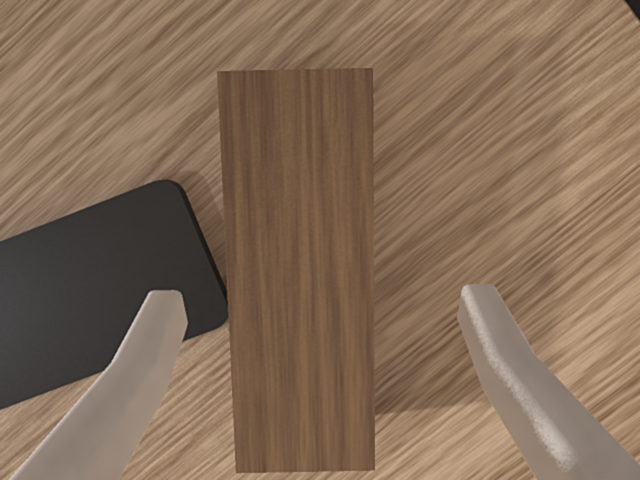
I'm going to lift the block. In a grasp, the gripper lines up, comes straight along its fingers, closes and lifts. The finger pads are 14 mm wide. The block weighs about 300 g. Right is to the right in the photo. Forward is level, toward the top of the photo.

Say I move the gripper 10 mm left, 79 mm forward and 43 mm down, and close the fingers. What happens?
The fingers miss it, and close on air.

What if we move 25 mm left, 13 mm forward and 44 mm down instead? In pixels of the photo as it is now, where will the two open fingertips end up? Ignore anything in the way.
[145, 242] and [358, 238]

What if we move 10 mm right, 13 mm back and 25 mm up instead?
[202, 390] and [530, 383]

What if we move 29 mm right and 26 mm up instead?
[278, 339] and [612, 333]

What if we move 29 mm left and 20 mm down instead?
[112, 292] and [354, 287]

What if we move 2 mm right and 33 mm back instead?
[195, 418] and [461, 412]

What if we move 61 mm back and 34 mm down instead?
[215, 444] and [427, 440]

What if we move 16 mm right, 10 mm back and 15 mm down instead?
[250, 325] and [496, 320]

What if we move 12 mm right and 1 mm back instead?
[227, 312] and [501, 307]
